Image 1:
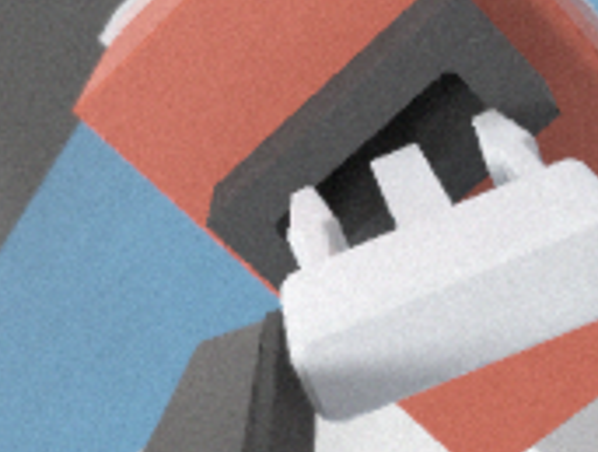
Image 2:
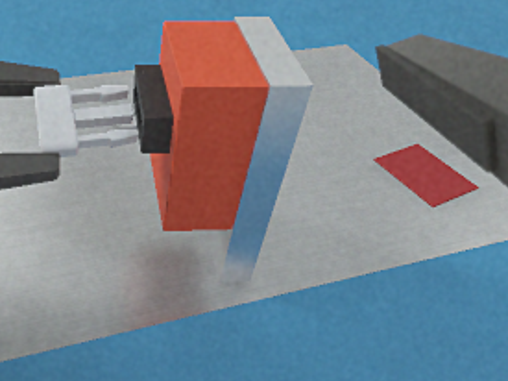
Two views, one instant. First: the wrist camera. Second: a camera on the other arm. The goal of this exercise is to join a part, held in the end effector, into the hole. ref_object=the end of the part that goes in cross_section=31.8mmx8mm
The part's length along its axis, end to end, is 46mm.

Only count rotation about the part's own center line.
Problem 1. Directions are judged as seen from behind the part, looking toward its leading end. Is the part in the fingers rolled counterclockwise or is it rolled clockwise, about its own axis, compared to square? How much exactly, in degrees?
0°
